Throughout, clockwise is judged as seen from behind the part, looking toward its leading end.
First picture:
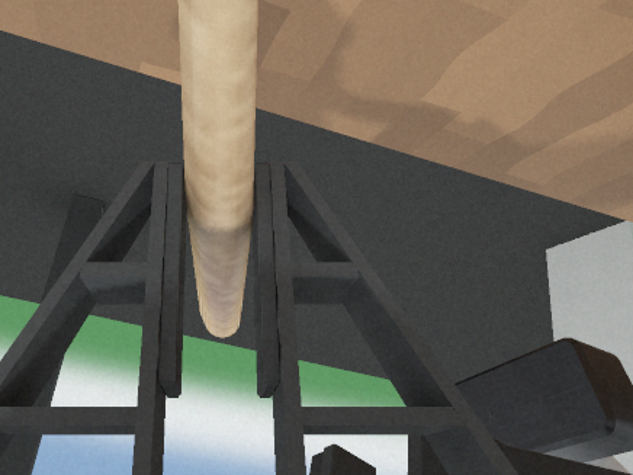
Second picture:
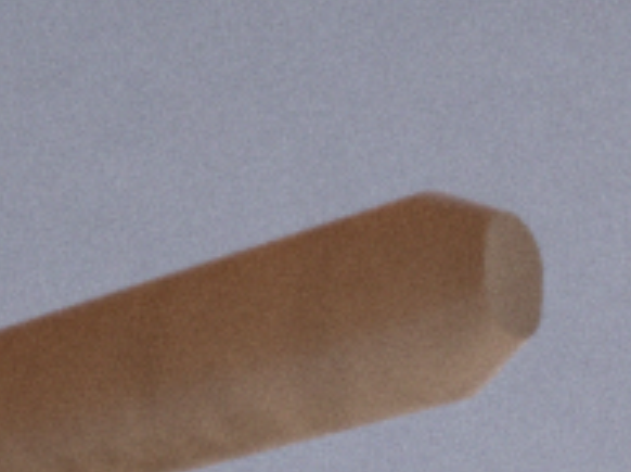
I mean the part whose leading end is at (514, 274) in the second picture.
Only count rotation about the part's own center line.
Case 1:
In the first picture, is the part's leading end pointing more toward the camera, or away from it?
away
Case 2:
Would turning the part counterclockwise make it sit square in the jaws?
no
